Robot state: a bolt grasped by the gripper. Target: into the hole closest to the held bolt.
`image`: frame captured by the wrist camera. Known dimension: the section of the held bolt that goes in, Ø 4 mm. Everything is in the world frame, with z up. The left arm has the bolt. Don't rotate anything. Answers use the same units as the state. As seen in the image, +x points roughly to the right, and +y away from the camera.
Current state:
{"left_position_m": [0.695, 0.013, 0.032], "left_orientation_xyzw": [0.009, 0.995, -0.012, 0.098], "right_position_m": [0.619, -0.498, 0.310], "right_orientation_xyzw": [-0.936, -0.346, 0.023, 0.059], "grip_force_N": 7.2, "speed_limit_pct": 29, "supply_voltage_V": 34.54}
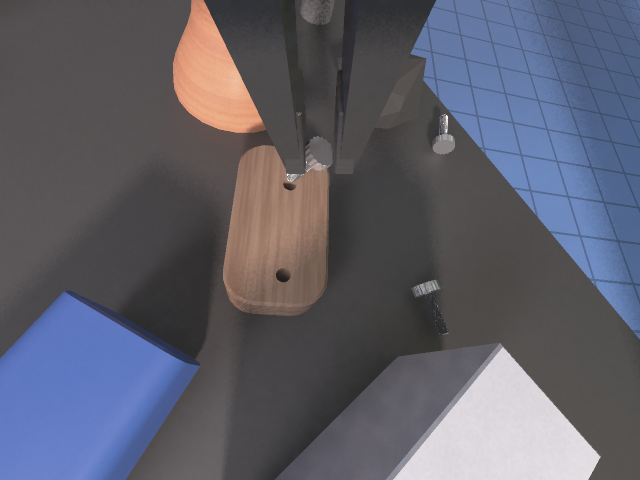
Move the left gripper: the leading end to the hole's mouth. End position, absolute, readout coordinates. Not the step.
[0.695, 0.011, 0.030]
